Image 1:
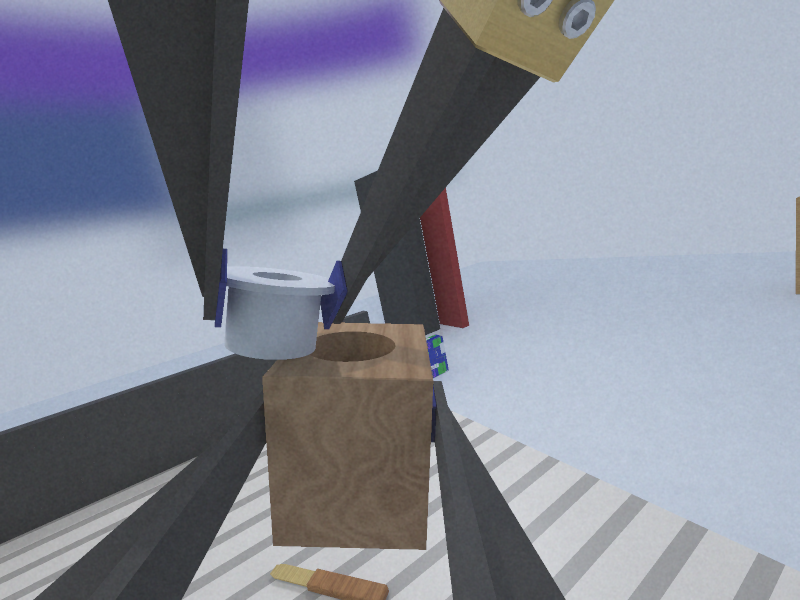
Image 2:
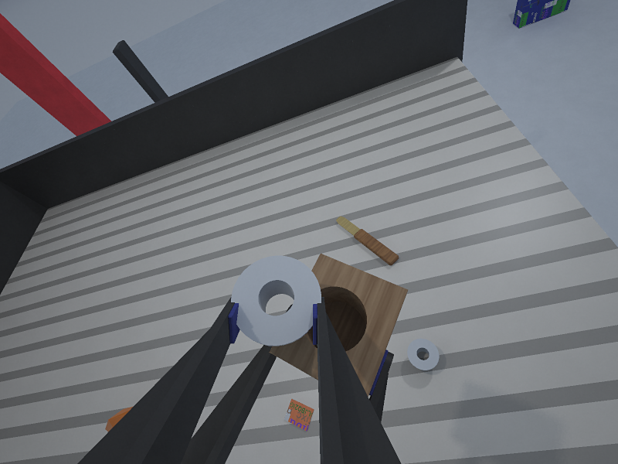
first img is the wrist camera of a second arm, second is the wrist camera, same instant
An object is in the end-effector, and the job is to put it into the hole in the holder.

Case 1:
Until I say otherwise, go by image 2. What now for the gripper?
Swing the object's back end 8 degrees left, pivoting on its leading end. Shift the object 22.8 mm right and 4.1 mm down in the image. Then slide it straight in.
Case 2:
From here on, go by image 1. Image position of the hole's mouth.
(350, 344)
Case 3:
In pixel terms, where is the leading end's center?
(271, 344)
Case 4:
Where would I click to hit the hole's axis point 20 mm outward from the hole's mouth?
(349, 281)
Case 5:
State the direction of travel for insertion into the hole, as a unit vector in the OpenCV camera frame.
[-0.02, 0.98, 0.22]
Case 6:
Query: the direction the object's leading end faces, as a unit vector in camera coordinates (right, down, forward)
[-0.14, 0.98, 0.16]
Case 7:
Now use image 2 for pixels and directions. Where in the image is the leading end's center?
(281, 309)
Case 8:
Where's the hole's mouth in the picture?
(333, 318)
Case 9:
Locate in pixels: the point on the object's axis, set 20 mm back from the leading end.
(276, 297)
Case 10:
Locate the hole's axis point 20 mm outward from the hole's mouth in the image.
(330, 307)
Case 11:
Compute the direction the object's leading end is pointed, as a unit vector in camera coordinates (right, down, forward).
[0.00, 0.45, 0.89]
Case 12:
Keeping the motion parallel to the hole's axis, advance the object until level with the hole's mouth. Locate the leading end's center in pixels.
(282, 310)
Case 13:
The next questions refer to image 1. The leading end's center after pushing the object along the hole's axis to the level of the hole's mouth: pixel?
(271, 350)
